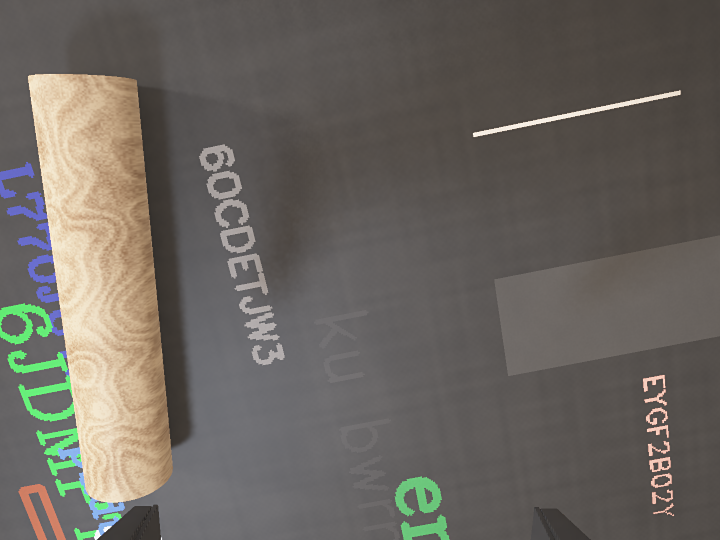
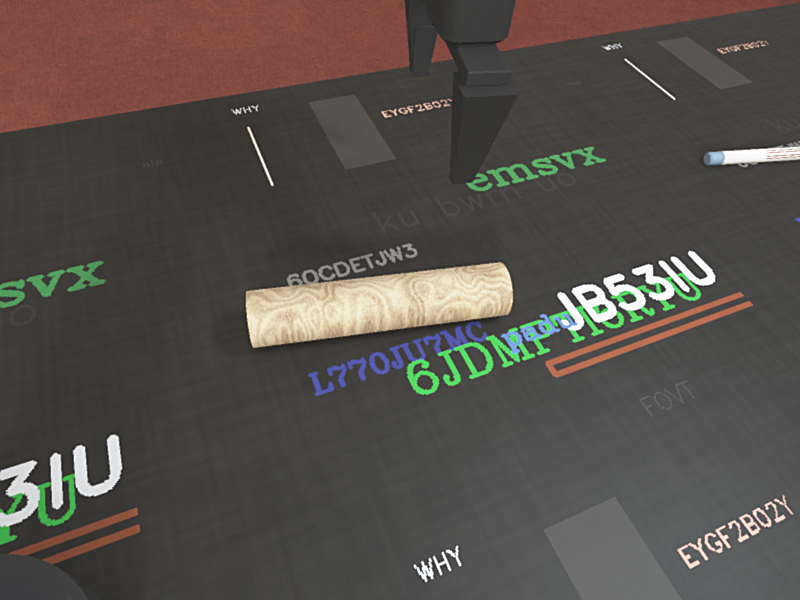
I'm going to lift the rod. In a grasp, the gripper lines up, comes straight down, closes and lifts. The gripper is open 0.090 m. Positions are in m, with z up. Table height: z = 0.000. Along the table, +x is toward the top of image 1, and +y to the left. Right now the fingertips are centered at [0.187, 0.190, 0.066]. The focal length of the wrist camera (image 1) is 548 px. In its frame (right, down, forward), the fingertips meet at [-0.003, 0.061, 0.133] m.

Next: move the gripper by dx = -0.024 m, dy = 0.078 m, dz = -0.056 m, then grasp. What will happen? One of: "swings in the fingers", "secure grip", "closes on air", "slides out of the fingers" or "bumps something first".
secure grip

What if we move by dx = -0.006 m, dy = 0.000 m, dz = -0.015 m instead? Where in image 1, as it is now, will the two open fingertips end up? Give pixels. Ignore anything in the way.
[181, 503] and [512, 505]

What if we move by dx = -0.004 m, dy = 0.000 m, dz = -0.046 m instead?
[210, 435] and [487, 437]

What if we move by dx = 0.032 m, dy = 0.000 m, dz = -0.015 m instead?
[169, 372] and [522, 376]
